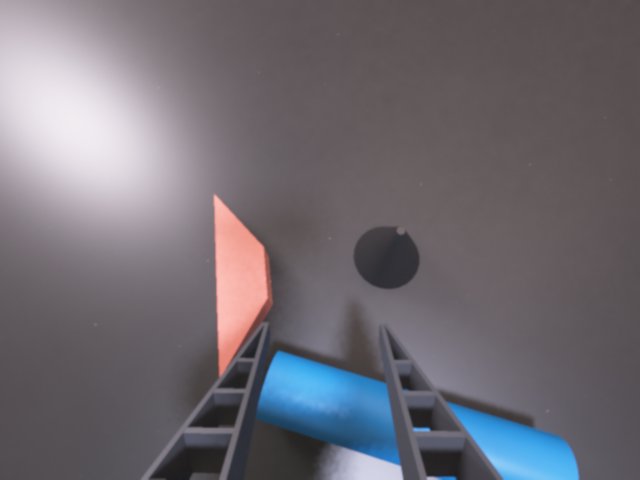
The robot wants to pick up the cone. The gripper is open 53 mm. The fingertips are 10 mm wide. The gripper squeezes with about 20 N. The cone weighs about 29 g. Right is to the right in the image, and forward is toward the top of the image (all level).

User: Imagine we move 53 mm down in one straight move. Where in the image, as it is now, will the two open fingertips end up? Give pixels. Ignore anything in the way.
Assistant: (282, 339) and (366, 340)

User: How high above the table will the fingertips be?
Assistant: 12 mm

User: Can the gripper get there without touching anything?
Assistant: No

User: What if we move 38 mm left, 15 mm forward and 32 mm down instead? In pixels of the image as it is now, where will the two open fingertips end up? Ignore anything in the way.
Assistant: (213, 309) and (303, 310)

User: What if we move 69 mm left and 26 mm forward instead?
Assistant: (138, 278) and (241, 279)

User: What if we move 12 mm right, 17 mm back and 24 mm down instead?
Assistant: (297, 367) and (397, 369)

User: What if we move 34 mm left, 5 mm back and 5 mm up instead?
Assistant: (194, 339) and (307, 341)
